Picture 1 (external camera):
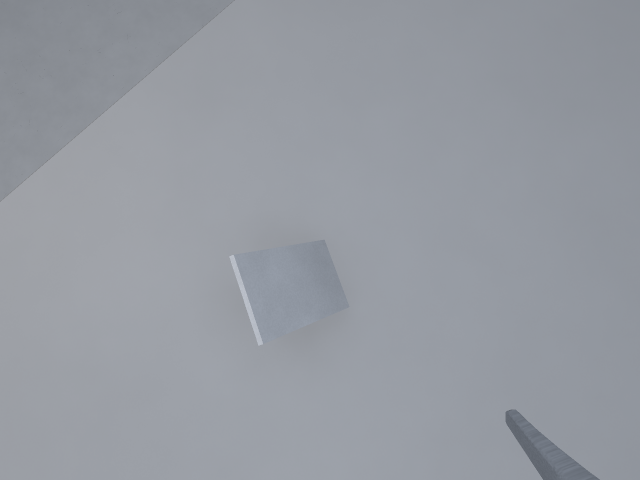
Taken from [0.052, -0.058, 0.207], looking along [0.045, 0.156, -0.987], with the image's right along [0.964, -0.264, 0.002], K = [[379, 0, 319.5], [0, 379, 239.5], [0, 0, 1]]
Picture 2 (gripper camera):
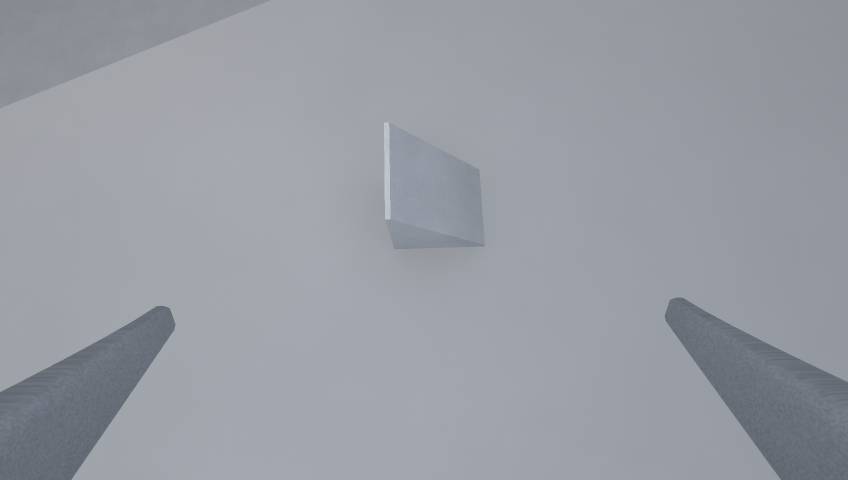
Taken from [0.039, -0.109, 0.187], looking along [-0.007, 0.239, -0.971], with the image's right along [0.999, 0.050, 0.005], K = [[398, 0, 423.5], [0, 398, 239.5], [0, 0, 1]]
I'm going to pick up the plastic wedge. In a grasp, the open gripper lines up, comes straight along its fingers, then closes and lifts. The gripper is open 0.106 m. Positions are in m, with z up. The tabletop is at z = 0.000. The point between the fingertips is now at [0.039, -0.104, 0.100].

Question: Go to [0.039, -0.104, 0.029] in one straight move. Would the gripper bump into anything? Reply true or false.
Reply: false
